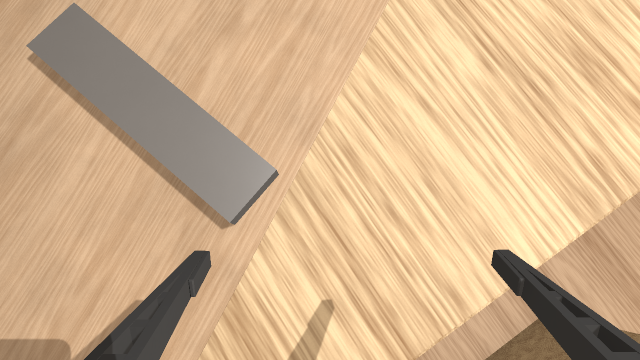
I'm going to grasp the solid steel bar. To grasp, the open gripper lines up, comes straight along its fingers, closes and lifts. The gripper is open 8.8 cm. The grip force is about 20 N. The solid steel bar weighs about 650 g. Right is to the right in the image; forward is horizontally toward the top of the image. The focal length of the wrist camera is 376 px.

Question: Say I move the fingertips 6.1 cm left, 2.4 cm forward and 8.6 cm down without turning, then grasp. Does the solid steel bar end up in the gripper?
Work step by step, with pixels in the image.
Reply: Open fingertips: [146, 214] and [307, 213]
Their height above the table: 1.3 cm
Way in: clear.
The fingers overlap it by 0.2 cm from their tips.
They meet a corner or a slope.
That's too steep for friction to hold.
Answer: No.
